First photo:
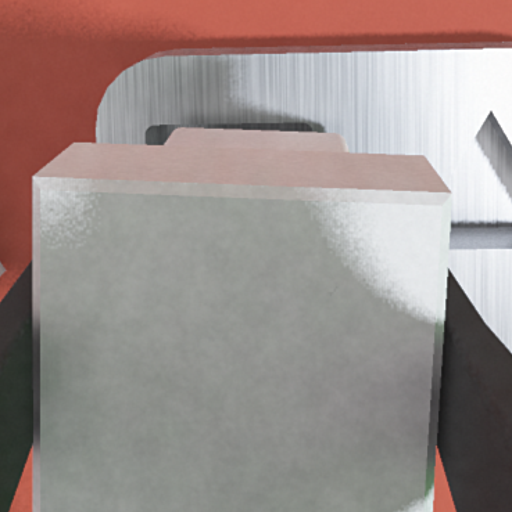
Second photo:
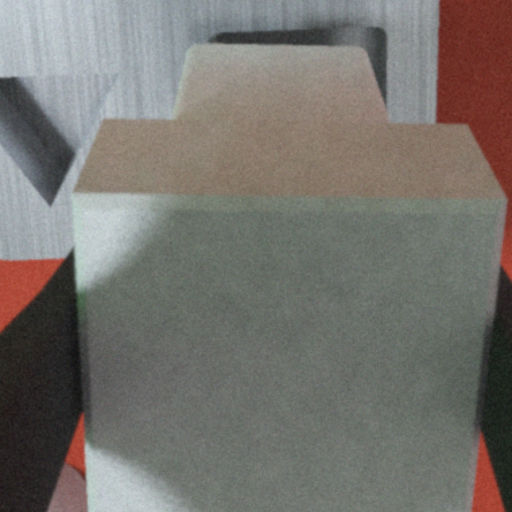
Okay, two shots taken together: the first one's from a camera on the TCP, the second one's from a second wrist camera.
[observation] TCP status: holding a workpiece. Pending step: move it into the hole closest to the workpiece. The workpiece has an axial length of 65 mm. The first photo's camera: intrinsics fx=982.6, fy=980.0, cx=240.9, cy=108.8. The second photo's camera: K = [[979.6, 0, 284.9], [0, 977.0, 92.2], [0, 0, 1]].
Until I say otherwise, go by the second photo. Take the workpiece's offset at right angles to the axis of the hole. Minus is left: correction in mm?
4.4 mm
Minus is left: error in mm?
-4.4 mm
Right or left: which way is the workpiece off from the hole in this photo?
It's off to the left.
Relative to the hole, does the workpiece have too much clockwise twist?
Yes.
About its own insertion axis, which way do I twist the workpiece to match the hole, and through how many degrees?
Counterclockwise, through 3 degrees.
